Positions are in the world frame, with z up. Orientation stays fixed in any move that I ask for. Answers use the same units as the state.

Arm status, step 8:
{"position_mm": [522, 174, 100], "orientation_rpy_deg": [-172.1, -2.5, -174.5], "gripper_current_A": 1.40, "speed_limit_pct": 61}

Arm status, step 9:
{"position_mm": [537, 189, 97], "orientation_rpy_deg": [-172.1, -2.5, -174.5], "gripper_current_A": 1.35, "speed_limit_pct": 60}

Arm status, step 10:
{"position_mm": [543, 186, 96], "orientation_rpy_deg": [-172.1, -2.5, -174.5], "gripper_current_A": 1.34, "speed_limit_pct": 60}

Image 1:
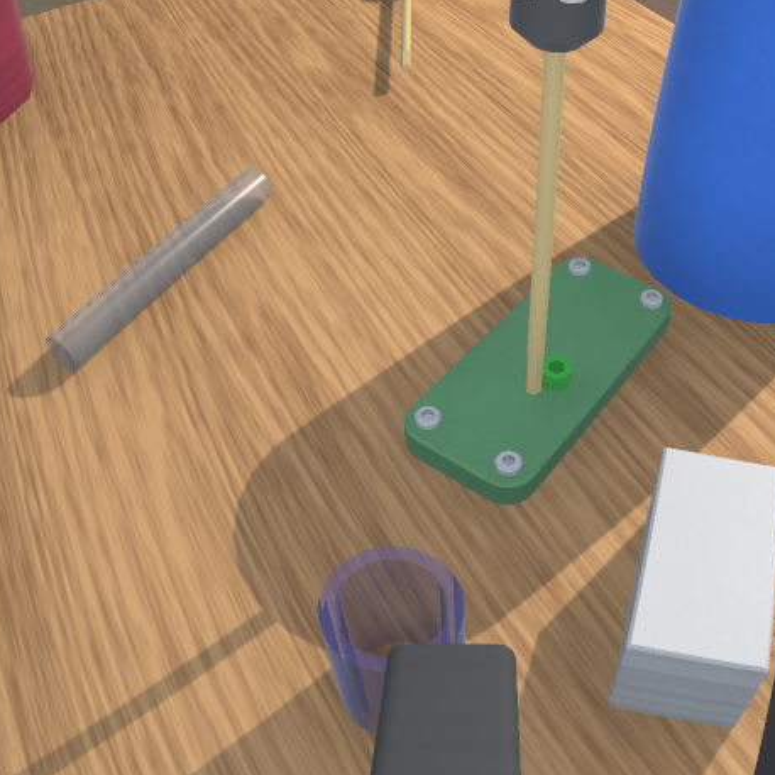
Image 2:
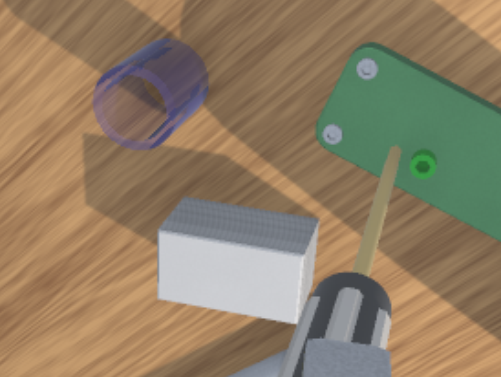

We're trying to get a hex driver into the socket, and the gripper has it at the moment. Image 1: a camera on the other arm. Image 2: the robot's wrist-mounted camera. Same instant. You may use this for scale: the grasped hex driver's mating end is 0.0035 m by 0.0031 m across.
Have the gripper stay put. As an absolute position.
[543, 186, 96]

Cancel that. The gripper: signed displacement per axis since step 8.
[21, 12, -4]
